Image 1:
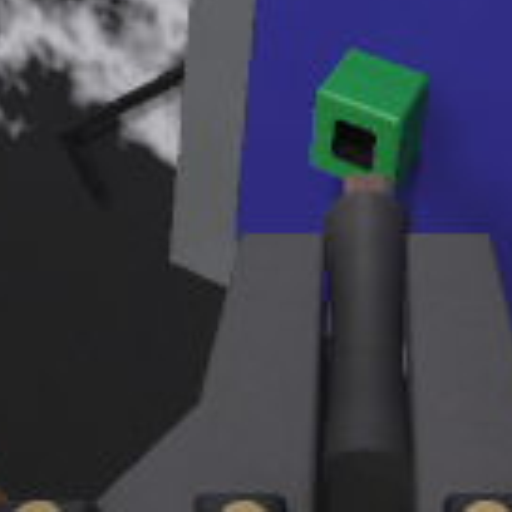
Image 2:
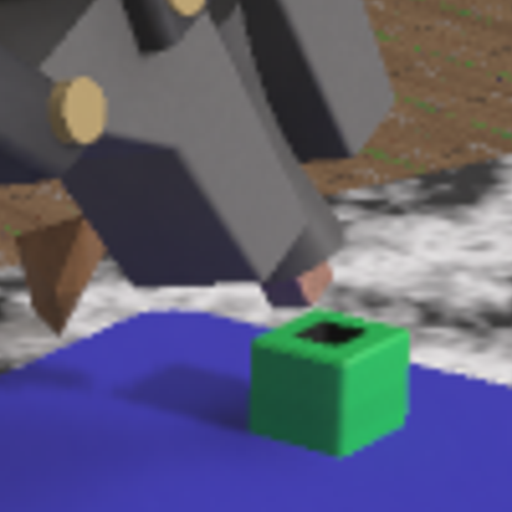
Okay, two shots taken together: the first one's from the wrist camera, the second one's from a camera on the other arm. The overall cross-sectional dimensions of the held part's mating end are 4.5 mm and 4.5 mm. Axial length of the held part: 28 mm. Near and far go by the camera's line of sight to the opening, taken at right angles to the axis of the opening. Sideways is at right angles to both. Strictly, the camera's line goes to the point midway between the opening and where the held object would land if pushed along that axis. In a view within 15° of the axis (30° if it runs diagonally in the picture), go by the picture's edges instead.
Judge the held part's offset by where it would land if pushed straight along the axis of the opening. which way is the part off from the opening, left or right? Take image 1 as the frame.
right
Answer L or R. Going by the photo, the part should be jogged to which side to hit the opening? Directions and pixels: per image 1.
L
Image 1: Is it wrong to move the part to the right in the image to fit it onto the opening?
Yes
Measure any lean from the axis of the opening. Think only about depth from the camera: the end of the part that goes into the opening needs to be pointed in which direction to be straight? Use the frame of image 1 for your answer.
Away from the camera
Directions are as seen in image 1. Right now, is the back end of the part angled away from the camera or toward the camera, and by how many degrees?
Away from the camera, 3 degrees
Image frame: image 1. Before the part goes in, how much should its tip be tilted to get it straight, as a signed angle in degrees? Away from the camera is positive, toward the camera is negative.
+3°
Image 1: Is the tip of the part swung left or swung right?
It's swung left.
